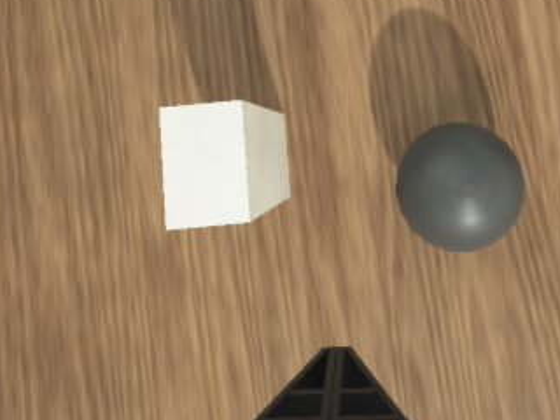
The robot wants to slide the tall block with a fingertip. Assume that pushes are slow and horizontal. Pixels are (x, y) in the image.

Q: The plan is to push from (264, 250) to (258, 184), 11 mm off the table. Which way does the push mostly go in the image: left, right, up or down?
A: up

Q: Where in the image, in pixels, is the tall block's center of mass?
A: (237, 160)

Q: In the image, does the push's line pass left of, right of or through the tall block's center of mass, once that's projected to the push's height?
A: Through it

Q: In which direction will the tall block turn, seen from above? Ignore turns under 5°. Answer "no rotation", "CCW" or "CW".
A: no rotation
